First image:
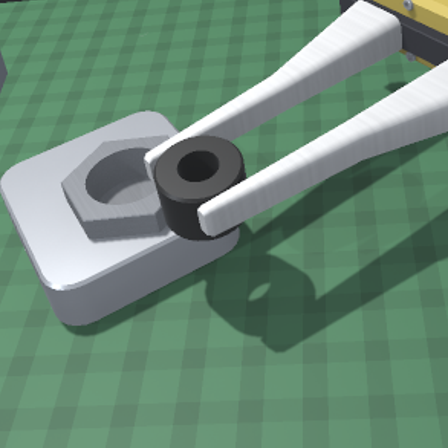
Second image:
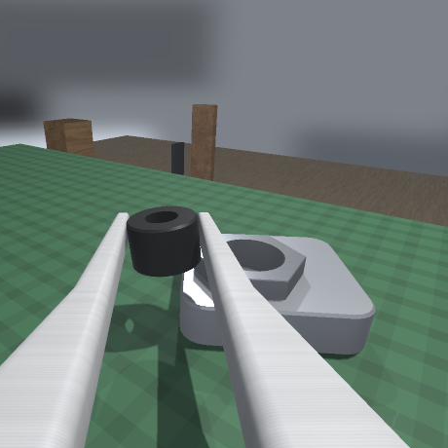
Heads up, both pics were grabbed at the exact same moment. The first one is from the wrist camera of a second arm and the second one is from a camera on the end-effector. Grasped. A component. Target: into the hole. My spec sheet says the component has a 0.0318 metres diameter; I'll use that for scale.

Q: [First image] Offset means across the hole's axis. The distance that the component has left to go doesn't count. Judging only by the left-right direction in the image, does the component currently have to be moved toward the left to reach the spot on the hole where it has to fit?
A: Yes
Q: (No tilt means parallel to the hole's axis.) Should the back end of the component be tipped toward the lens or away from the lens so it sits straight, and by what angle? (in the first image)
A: Away from the lens, 7°
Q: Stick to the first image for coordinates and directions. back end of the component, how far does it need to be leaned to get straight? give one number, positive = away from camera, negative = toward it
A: +7°
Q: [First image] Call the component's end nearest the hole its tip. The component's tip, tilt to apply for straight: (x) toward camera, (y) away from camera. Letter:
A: x
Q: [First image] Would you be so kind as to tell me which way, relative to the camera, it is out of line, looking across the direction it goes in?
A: Toward the camera
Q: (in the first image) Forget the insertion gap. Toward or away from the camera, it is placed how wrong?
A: Too much toward the camera
